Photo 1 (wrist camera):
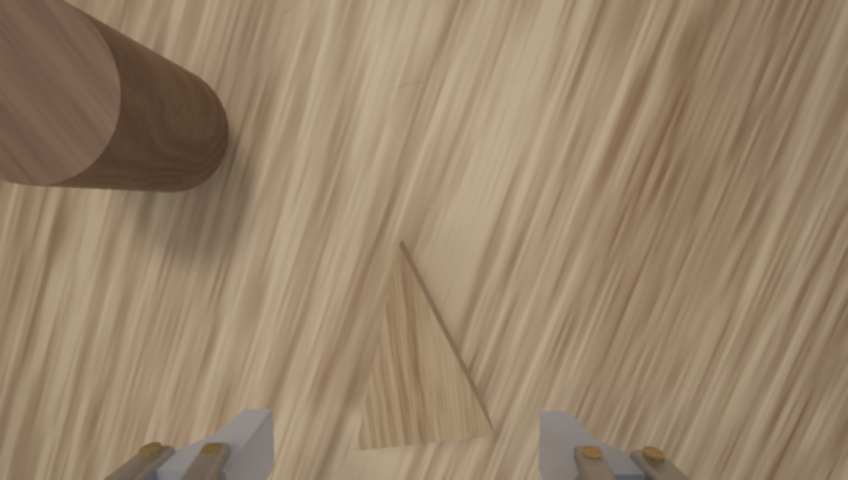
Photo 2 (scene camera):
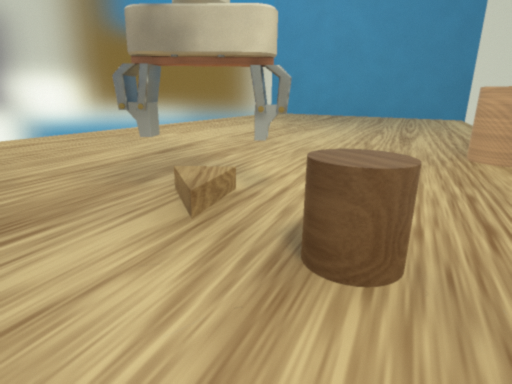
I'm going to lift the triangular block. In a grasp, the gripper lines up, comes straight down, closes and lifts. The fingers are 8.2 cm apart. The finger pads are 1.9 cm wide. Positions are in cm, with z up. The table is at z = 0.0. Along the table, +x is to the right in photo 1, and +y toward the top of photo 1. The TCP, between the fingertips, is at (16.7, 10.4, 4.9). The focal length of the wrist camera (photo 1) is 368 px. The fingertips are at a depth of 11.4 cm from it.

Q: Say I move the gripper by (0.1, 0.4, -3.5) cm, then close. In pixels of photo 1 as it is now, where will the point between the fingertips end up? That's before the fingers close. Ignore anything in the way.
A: (412, 374)

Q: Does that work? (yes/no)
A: yes
